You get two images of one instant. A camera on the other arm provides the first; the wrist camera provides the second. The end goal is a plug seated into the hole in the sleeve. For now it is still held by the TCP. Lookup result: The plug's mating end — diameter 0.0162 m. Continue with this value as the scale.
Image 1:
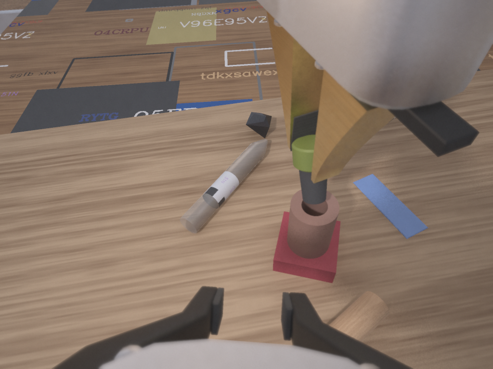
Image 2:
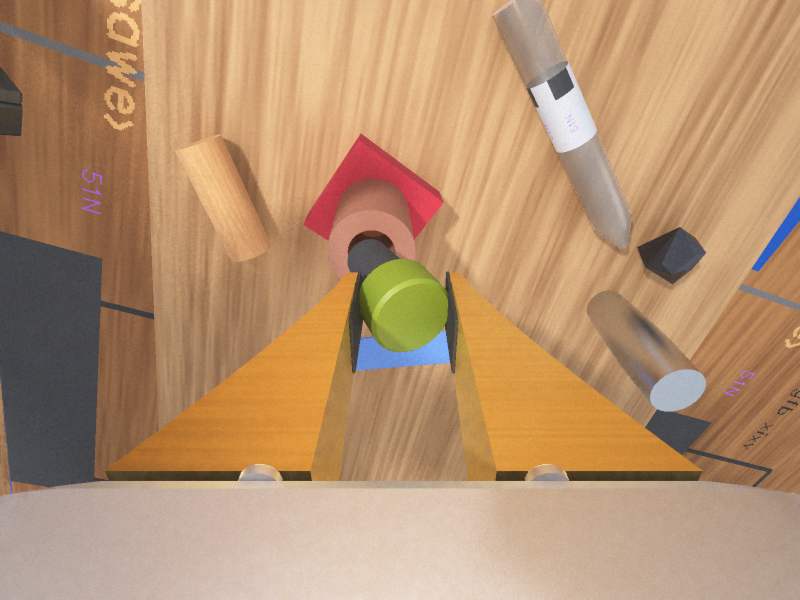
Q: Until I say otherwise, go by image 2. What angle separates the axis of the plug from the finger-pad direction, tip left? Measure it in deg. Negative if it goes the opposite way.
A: 23
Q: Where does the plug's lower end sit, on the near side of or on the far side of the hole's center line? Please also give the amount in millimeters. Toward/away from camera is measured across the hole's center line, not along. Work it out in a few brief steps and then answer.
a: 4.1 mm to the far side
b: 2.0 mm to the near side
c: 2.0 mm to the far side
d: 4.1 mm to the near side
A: Image 2: tip at x=368, y=259, hole at x=371, y=252
Image 1: tip at x=314, y=198, hole at x=314, y=205
Let g be the gap along the axis, d the offset away from image 2's camera, and s the offset to the right in image 2
s ≈ -1.1 mm
In image 2 it looks 2.1 mm out along the axis: 0.4 g + 0.92 d + 0.01 s = 2.1
In image 1 it looks 4.4 mm out along the axis: 0.61 g + 0.44 d + 0.66 s = 4.4
Solving: g = 9.8 mm, d = -2.0 mm
Answer: b
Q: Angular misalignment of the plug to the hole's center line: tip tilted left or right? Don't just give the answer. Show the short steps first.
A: Tip at x=368, y=259
30 mm back along its center line: x=404, y=306
If it were straight, that would be at x=365, y=306
The difference has a component of 38.7 px right
At about 3.74 px/mm, that's 38.7 / 3.74 = 10.3 mm
Its tail end leans asin(10.3 / 30) = 20° that way, so its tip points left
Answer: left
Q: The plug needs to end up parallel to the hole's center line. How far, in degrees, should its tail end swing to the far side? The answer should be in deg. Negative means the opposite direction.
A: -1
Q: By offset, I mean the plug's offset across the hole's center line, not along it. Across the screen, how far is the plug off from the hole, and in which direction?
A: 1.1 mm to the left
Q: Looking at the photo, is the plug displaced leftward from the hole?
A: Yes
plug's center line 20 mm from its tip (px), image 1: x=313, y=168
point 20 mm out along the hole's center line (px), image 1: x=318, y=184
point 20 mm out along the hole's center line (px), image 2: x=370, y=279
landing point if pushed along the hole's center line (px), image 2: x=368, y=247
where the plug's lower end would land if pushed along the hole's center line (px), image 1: x=312, y=207
